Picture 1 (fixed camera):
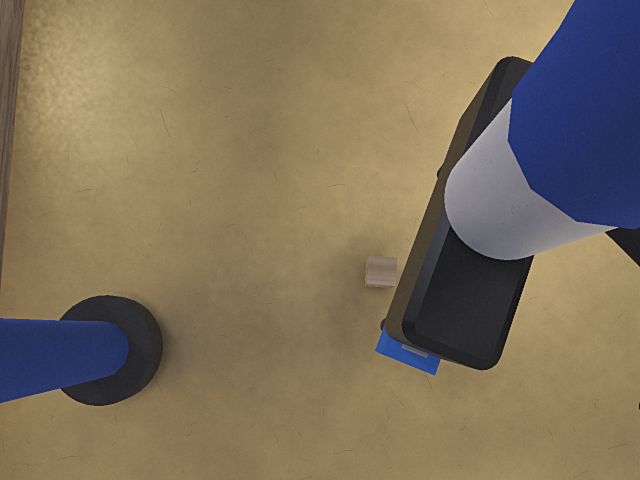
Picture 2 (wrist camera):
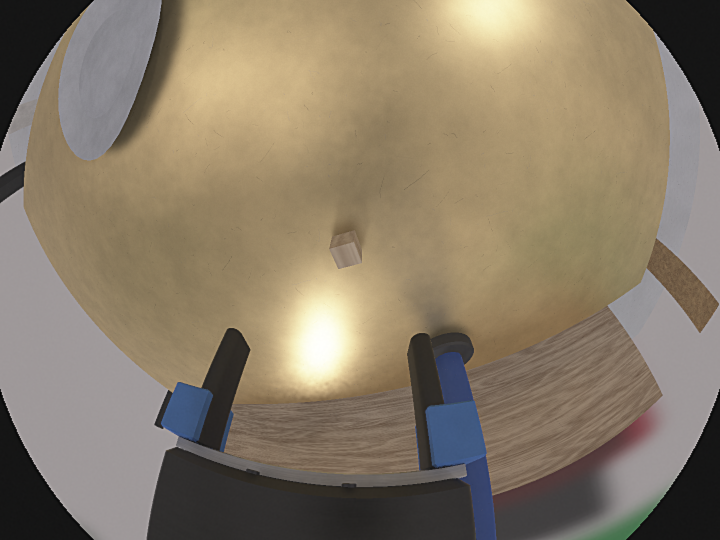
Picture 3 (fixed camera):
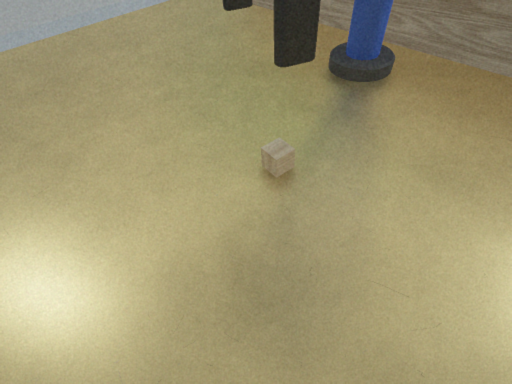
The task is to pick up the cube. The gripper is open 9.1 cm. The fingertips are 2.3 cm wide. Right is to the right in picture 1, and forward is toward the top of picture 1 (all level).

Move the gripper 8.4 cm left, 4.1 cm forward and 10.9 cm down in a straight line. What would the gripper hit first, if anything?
Nothing
